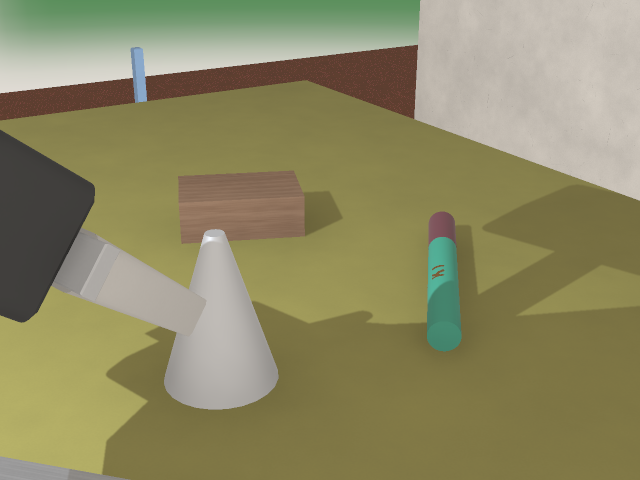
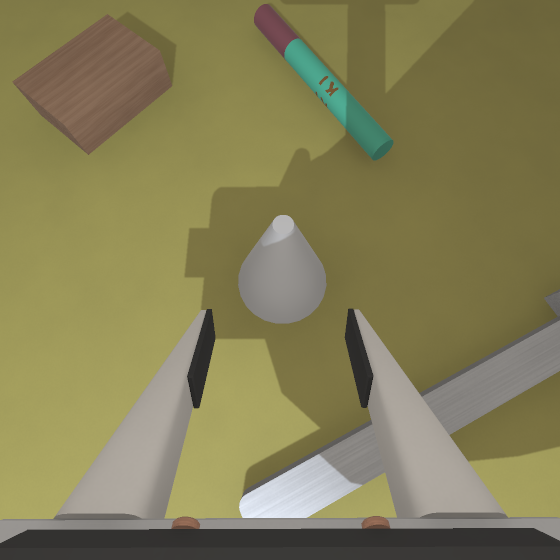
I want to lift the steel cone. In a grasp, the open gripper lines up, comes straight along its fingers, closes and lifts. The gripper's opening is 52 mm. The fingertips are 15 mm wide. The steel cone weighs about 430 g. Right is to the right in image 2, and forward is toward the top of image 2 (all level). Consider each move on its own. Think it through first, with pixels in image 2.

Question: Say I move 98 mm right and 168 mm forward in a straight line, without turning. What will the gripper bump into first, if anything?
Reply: Path of the gripper's tip: (280, 323) to (459, 17)
Height above the table: 54 mm to 54 mm
After 39 mm, a finger hits the steel cone at (264, 248).
Answer: The steel cone

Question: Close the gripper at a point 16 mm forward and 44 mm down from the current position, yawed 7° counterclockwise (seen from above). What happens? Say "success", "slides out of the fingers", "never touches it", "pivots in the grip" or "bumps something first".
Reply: Open fingertips: (230, 315) and (328, 302)
Their height above the table: 10 mm
Way in: clear.
The fingers overlap it by 6 mm from their tips.
They meet a corner or a slope.
That's too steep for friction to hold.
Answer: slides out of the fingers
